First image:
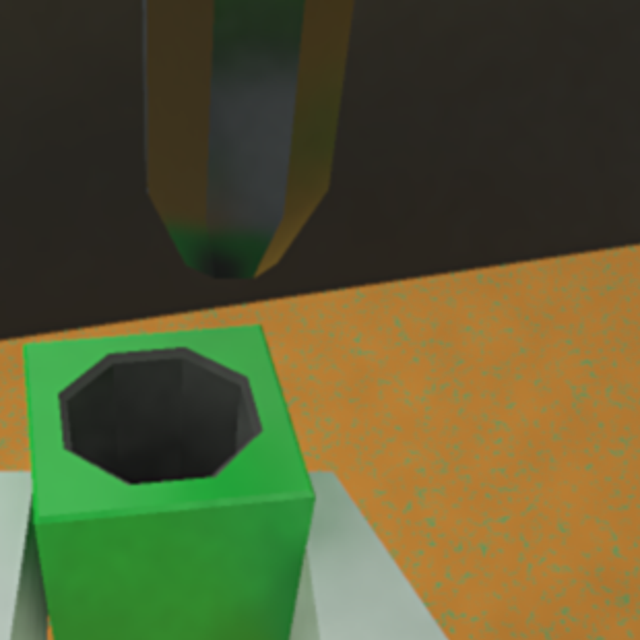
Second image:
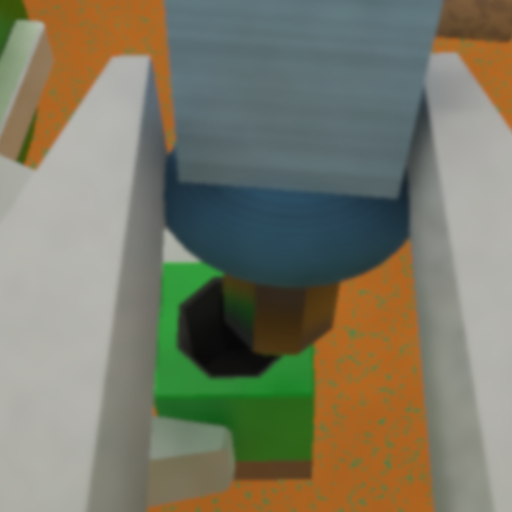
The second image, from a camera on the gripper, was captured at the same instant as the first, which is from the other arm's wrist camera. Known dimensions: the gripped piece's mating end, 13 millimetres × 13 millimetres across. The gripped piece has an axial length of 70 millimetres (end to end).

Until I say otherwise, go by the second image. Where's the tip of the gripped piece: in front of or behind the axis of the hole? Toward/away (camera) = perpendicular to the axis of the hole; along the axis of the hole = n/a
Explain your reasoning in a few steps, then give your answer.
The second image: tip at (278, 330), hole at (235, 325)
The first image: tip at (229, 254), hole at (158, 411)
Let g be the gap along the axis, d the offset away from the second image's camera, and s the offset to the right in the second image
s ≈ 5.6 mm
In the second image it looks -1.2 mm out along the axis: 0.49 g + 0.87 d - 0.04 s = -1.2
In the first image it looks 12.1 mm out along the axis: 0.75 g - 0.13 d + 0.65 s = 12.1
Solving: g = 10.1 mm, d = -6.8 mm
Final answer: in front
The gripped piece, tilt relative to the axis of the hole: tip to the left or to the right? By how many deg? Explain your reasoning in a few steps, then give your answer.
Tip at (278, 330)
50 mm back along its center line: (299, 46)
If it were straight, that would be at (270, 42)
The difference has a component of 28.4 px to the right
At about 11.89 px/mm, that's 28.4 / 11.89 = 2.4 mm
Its tail end leans asin(2.4 / 50) = 3° that way, so its tip points to the left
Final answer: left, 3°
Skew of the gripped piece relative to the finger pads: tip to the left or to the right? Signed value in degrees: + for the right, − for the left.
-3
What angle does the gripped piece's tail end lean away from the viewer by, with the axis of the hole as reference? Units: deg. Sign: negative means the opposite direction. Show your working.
Tip at (278, 330)
50 mm back along its center line: (299, 46)
If it were straight, that would be at (270, 42)
The difference has a component of 5.3 px toward the viewer
At about 8.36 px/mm, that's 5.3 / 8.36 = 0.6 mm
Its tail end leans asin(0.6 / 50) = 1° that way, so its tip points away from the viewer
Final answer: -1
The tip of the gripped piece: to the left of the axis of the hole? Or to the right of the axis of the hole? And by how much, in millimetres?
right, 5.6 mm
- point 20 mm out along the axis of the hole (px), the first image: (157, 179)
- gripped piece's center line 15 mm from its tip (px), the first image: (242, 46)
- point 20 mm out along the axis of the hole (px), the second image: (227, 245)
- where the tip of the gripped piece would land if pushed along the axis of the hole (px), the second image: (279, 366)
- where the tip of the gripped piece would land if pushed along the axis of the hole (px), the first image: (223, 358)
